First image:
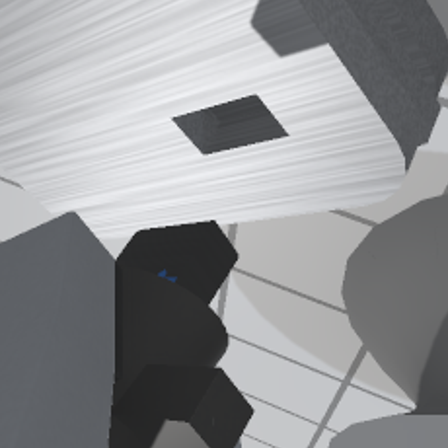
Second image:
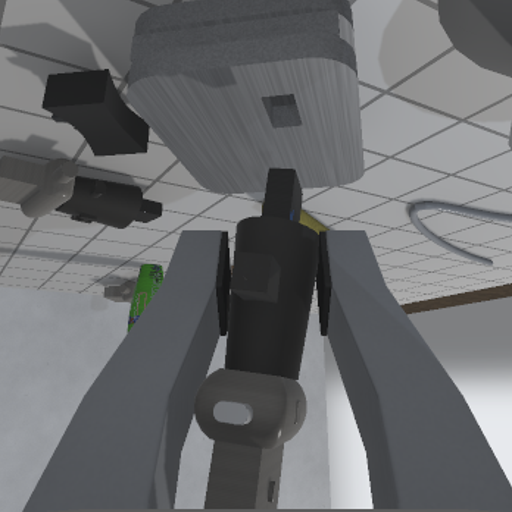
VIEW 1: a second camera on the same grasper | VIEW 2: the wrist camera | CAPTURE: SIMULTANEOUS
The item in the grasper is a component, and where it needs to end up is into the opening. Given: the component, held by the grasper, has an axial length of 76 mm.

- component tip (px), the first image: [187, 241]
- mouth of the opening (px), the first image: [228, 126]
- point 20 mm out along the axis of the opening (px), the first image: [175, 228]
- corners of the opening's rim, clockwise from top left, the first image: [170, 118], [256, 93], [289, 135], [203, 155]
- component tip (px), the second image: [286, 180]
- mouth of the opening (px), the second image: [282, 112]
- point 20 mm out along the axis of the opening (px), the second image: [283, 178]
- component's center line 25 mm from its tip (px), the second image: [274, 276]
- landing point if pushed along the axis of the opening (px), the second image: [285, 107]
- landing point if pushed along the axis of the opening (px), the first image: [244, 128]
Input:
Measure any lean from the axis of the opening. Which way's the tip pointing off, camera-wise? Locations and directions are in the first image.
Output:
Away from the camera.
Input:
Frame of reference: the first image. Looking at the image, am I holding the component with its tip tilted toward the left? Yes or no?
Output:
No
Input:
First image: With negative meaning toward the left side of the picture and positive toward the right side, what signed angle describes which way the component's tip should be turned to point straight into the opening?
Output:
-6°
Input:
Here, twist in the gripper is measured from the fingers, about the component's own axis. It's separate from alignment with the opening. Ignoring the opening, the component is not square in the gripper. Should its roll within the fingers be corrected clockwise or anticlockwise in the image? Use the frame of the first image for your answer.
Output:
Clockwise
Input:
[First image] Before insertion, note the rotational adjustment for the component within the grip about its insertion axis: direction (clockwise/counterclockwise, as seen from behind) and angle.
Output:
Clockwise, 10°
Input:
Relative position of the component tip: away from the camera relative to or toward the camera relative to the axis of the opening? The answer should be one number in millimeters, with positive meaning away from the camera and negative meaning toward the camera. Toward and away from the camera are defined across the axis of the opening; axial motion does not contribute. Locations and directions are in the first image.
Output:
-1.4
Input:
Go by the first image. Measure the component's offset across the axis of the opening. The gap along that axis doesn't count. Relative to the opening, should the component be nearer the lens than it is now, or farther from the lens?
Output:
Farther
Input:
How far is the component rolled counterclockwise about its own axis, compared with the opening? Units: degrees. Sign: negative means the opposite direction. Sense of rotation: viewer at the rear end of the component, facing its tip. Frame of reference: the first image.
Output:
-1
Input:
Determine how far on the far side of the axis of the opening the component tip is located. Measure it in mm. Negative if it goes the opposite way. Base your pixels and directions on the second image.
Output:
-2.7
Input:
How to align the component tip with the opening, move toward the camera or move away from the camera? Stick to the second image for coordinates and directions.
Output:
away
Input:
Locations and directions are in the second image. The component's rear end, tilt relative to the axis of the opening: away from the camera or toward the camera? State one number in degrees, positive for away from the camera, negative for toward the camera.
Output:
1
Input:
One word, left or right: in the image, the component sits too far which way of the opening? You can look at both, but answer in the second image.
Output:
right
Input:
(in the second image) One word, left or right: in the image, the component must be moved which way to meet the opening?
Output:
left
